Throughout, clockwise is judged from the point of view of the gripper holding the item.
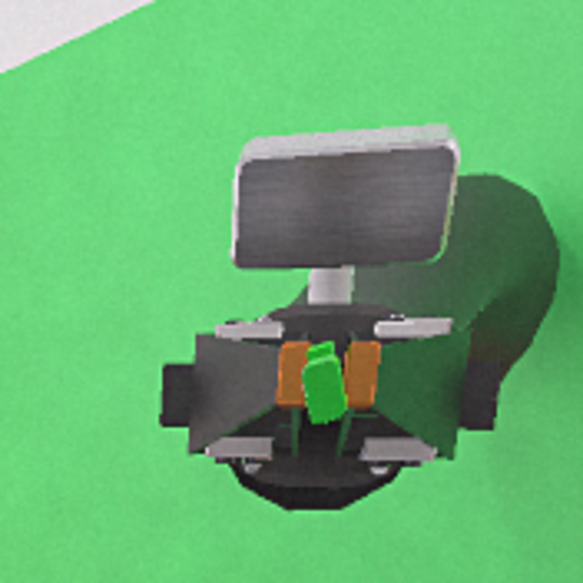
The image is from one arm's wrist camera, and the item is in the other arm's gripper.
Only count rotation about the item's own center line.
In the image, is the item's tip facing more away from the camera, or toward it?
Toward
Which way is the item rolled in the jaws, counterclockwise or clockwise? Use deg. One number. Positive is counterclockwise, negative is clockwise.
-16
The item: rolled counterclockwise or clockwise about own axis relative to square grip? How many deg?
Clockwise, 16°
